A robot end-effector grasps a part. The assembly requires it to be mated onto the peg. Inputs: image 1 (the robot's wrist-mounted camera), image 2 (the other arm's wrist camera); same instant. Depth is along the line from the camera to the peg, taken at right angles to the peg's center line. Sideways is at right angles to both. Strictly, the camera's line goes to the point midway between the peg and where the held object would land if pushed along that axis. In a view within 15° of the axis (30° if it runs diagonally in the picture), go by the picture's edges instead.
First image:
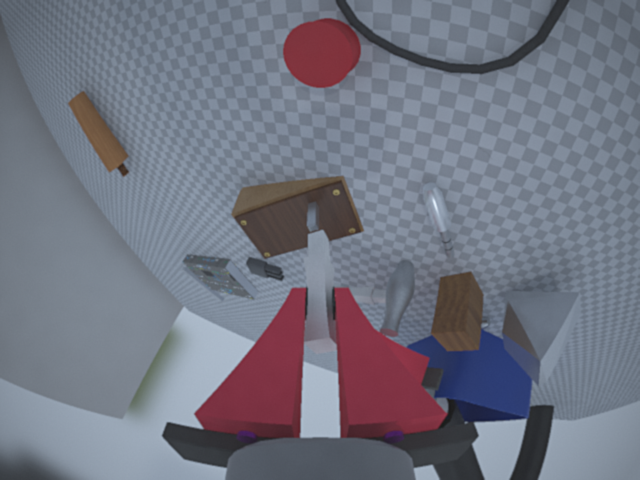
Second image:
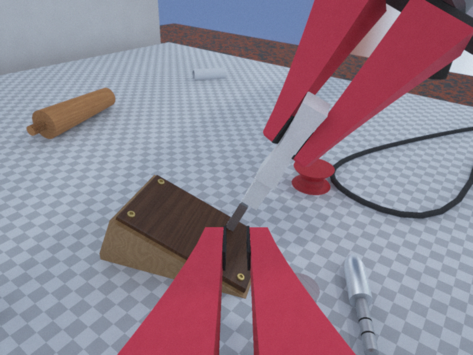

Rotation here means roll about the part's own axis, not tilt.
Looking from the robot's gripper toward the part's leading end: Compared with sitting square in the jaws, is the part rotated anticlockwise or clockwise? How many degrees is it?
21° anticlockwise
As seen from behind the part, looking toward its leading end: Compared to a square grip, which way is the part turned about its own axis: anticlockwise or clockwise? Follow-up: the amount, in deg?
21° anticlockwise
